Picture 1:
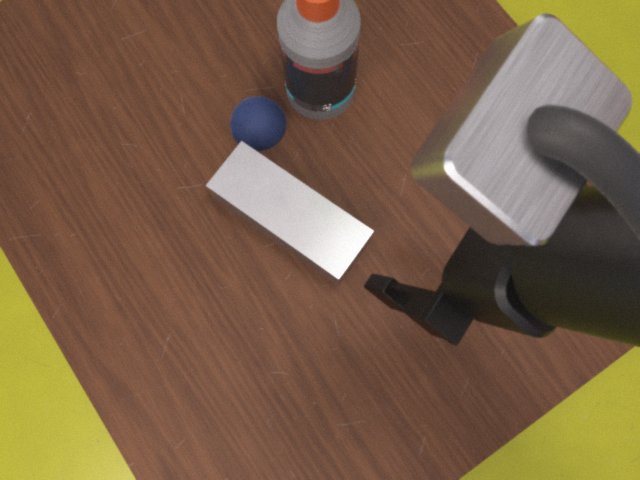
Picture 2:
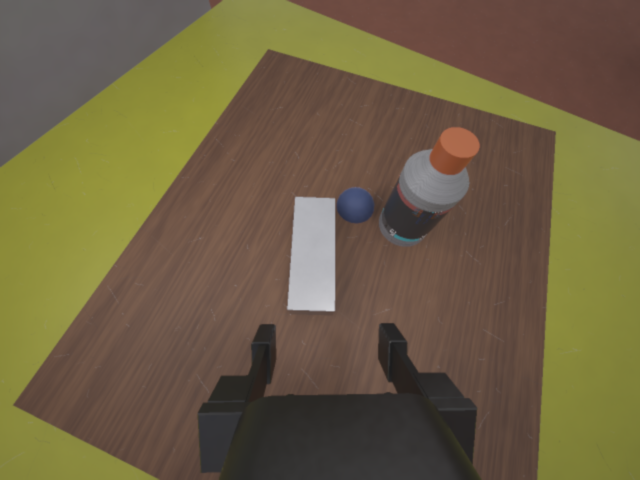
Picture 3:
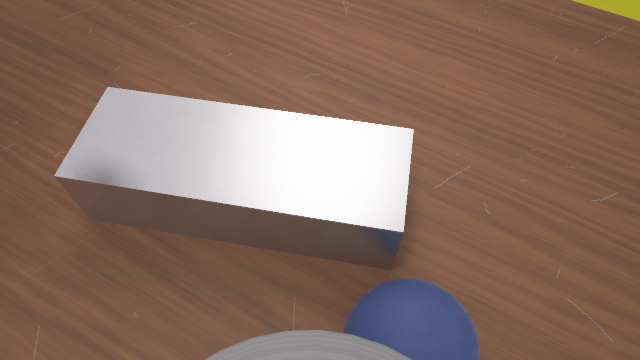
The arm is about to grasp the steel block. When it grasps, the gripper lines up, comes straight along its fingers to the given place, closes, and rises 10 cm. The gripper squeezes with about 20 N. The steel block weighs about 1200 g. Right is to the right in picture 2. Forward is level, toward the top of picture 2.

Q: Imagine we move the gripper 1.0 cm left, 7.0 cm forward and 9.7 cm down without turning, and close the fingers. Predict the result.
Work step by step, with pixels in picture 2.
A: Open fingertips: (281, 273) and (342, 273)
Their height above the table: 1.1 cm
Way in: clear.
The fingers overlap it by 2.8 cm from their tips.
Width at the pads: 4.3 cm
Once gripped, the pads press on it head-on.
Weight: about 1200 g
Center of mass: (313, 254)
That's more twist than the pads can resist.
Answer: It swings in the fingers, since they grip too far from its center of mass.
